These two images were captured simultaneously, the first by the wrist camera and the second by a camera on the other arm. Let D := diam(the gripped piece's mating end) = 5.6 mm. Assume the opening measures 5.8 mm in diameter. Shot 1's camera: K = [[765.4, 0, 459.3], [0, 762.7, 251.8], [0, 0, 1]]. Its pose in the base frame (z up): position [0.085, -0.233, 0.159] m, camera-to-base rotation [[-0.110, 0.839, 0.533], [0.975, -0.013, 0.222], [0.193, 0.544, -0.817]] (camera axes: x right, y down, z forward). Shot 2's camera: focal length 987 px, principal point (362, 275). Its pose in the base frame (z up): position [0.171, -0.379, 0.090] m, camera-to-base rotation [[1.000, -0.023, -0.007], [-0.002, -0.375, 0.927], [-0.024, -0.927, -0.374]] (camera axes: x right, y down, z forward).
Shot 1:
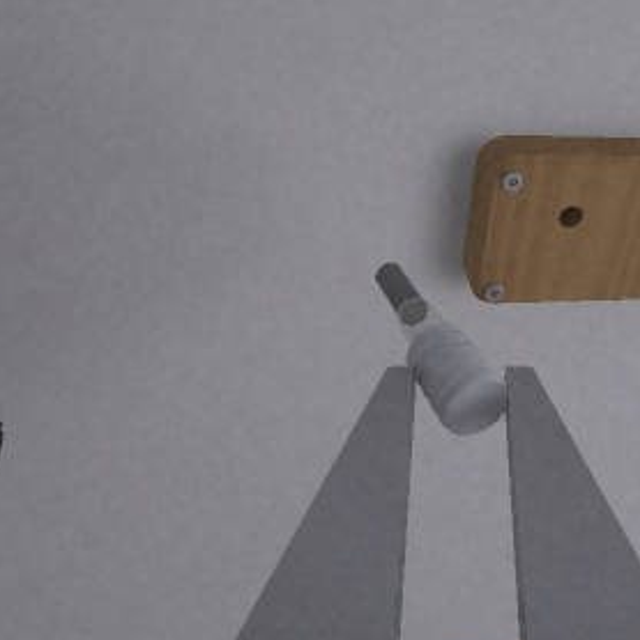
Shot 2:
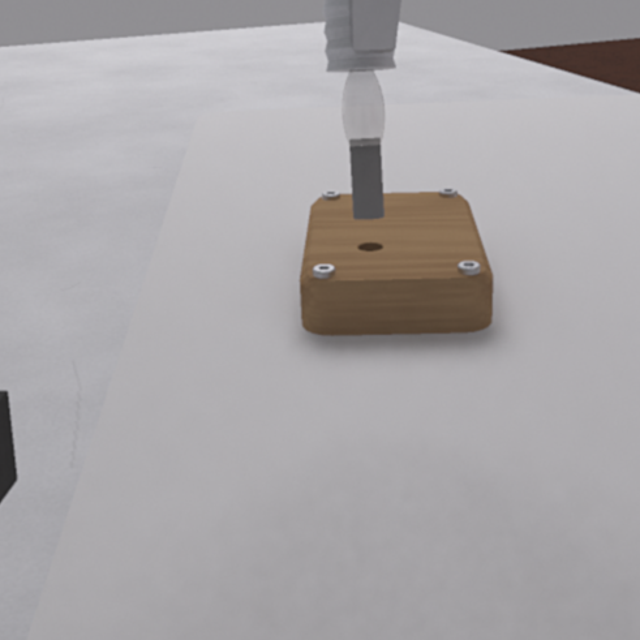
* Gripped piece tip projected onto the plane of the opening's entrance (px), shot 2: (371, 333)
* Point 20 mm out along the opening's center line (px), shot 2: (368, 162)

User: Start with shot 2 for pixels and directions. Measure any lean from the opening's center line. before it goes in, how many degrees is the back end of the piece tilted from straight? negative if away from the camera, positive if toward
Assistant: -13°

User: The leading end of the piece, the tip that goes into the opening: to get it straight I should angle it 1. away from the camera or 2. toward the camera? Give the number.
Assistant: 1
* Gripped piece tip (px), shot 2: (368, 218)
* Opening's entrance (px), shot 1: (570, 217)
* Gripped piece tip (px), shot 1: (388, 273)
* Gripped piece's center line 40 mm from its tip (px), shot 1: (474, 403)

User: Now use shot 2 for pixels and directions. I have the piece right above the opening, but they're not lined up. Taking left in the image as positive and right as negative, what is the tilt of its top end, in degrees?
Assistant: 2°
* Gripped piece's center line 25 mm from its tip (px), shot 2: (361, 74)
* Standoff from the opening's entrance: 22.5 mm
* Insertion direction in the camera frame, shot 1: [-0.19, -0.54, 0.82]
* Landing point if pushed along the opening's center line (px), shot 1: (376, 217)
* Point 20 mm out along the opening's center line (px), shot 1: (599, 263)
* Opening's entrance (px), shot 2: (370, 246)

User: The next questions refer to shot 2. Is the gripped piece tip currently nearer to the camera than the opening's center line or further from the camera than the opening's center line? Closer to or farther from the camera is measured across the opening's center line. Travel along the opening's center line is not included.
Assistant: Nearer

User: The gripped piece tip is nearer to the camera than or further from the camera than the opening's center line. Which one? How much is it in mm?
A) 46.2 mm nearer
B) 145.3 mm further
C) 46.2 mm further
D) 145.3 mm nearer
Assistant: A
